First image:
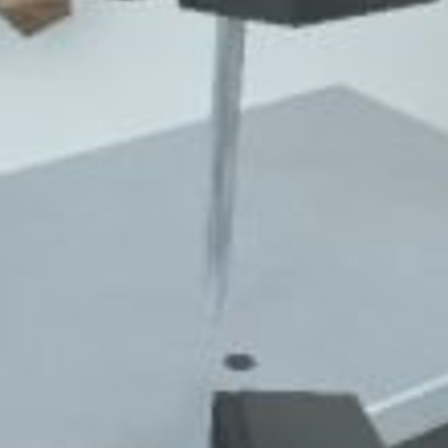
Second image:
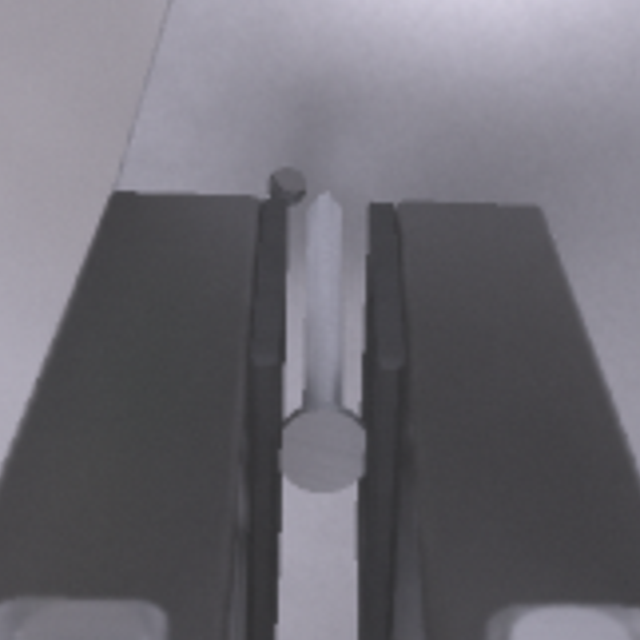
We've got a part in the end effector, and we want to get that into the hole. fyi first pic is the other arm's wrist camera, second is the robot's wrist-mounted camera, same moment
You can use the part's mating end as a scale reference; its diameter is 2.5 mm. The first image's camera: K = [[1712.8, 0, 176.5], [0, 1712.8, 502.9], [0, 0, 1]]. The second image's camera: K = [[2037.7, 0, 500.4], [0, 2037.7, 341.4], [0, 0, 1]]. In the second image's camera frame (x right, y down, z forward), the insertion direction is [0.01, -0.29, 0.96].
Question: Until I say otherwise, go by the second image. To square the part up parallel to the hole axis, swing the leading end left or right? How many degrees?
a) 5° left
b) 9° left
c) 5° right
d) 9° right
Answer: c
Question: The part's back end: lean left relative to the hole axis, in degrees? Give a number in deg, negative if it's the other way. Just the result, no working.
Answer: -5
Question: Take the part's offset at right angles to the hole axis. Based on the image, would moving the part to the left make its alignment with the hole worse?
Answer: No
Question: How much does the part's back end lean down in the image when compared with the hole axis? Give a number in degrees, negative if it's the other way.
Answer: 9
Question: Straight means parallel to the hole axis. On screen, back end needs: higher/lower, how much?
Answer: Higher, 9°
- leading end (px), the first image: (211,325)
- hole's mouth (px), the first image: (239,362)
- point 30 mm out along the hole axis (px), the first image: (261,32)
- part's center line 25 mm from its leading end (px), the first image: (230,39)
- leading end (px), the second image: (325,195)
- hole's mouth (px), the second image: (287,186)
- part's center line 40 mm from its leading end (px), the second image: (322,450)
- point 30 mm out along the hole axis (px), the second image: (235,290)
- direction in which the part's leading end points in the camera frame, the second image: [-0.07, -0.43, 0.90]
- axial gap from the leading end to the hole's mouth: 2.6 mm
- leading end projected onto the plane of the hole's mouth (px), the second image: (328,187)
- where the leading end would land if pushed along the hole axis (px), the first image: (210,351)
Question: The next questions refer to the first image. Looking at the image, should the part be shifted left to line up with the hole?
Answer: No
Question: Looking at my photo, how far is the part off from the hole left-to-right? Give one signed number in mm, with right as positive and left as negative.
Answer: -2.7 mm
